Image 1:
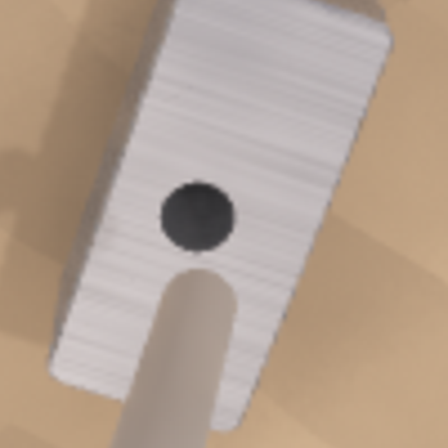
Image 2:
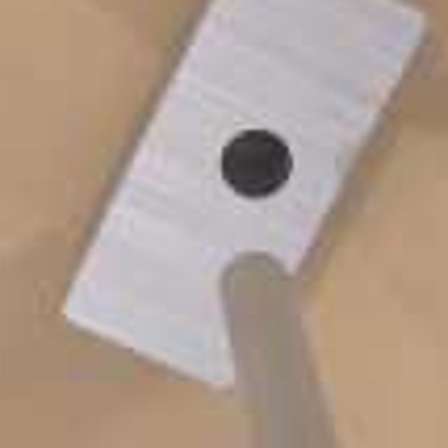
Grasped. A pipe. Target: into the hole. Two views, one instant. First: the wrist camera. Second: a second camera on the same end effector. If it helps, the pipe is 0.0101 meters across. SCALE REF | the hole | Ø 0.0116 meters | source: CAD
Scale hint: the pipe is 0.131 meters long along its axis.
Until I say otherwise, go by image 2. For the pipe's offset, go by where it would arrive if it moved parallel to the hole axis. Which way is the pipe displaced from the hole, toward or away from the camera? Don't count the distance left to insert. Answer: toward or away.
away
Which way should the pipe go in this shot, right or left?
It should go right.
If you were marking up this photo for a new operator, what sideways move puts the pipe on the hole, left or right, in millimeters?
Right, 1.1 mm
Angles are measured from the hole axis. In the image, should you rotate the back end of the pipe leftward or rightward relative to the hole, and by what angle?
Leftward, 5°
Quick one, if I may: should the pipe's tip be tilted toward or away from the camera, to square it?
Away
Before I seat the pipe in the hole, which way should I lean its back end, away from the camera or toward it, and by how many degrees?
Toward the camera, by 6 degrees.
